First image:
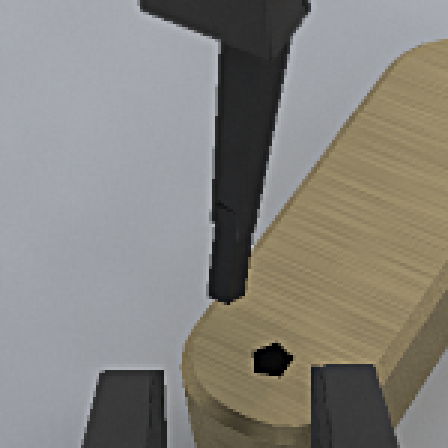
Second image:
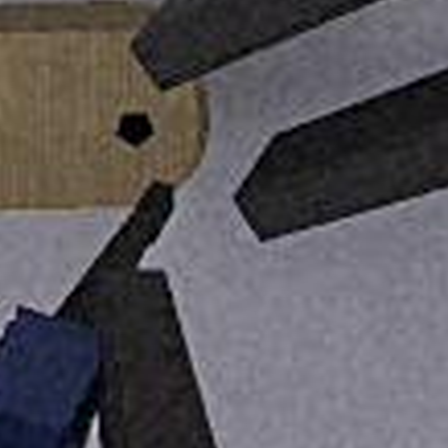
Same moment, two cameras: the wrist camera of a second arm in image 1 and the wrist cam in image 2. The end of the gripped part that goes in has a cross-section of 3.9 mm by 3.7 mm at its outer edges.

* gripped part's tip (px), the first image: [225, 292]
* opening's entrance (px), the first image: [271, 360]
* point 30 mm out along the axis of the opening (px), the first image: [252, 172]
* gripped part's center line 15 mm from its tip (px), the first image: [239, 169]
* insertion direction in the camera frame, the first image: [0.06, 0.61, 0.79]
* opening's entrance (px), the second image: [135, 128]
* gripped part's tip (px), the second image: [160, 195]
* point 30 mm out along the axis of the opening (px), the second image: [154, 232]
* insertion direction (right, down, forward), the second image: [-0.03, -0.36, 0.93]
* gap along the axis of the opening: 12.0 mm
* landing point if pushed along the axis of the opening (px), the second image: [152, 155]
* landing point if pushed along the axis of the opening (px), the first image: [234, 361]
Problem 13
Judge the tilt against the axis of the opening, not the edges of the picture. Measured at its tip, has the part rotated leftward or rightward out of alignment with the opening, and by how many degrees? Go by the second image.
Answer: Rightward, 15.9°
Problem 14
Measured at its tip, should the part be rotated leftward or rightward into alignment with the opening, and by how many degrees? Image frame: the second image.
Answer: Leftward, 15.9°
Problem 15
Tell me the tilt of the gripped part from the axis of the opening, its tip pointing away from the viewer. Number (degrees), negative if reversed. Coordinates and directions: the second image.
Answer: 4.3
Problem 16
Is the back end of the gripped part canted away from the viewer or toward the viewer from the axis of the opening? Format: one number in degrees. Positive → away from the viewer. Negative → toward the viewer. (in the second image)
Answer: -4.3
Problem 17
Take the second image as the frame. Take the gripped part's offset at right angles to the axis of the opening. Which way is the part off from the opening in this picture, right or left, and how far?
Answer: Right, 1.4 mm
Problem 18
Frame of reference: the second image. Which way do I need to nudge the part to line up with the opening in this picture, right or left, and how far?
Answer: Left, 1.4 mm
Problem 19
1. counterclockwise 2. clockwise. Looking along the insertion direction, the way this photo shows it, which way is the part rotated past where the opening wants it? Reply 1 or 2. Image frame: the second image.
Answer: 2
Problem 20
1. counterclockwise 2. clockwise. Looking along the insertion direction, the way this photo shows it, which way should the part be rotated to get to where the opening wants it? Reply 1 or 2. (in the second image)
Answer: 1
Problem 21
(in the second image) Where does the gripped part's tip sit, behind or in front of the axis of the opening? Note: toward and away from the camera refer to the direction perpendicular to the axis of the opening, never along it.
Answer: behind
